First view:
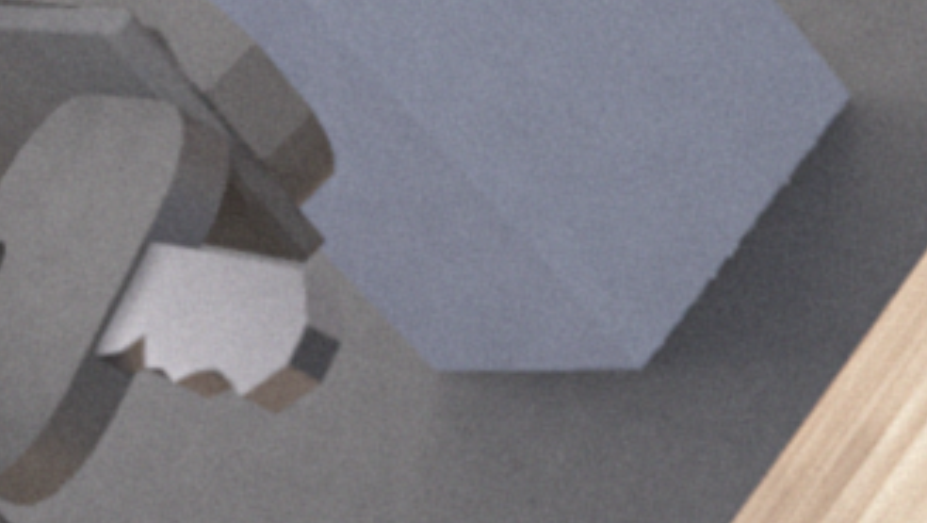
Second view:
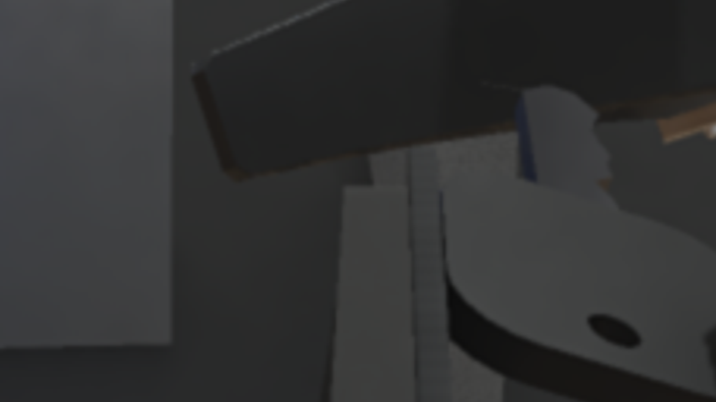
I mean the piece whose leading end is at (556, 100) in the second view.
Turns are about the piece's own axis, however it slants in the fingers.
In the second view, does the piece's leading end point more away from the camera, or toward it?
Away
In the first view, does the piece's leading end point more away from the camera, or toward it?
Toward
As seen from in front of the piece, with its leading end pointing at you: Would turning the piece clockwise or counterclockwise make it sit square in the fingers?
Clockwise
